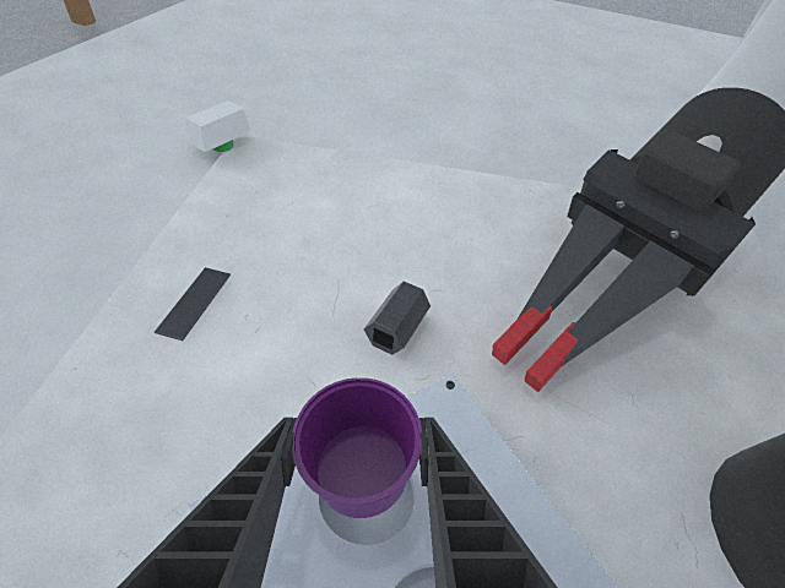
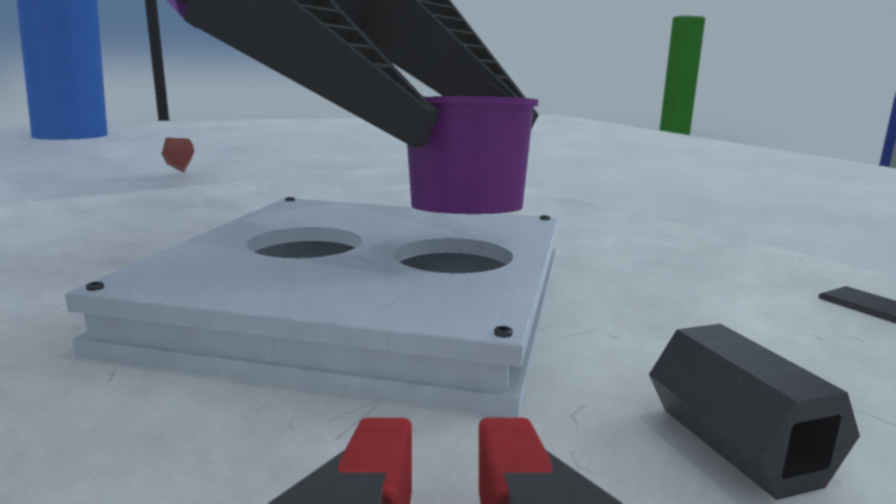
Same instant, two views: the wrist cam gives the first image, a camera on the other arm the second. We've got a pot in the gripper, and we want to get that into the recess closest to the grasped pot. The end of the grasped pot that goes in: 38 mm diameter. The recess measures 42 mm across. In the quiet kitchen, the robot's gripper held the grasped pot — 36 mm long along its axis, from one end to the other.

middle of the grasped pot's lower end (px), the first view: [362, 468]
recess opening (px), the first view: [367, 492]
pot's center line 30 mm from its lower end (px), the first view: [358, 441]
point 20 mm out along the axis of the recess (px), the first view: [368, 474]
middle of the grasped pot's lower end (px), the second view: [466, 206]
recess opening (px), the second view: [453, 254]
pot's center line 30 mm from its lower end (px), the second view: [468, 116]
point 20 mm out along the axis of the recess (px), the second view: [454, 198]
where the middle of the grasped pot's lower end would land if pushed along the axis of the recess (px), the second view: [465, 254]
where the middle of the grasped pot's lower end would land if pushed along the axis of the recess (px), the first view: [361, 484]

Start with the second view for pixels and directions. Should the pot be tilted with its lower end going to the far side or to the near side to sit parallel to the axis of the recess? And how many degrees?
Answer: far side, 6 deg

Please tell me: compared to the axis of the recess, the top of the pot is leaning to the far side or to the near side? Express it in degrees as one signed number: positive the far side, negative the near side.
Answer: 6

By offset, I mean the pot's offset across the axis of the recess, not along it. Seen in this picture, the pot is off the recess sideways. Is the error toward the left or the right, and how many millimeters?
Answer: Toward the right, 4.3 mm

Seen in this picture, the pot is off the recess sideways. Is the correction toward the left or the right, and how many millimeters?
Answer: Toward the left, 4.3 mm
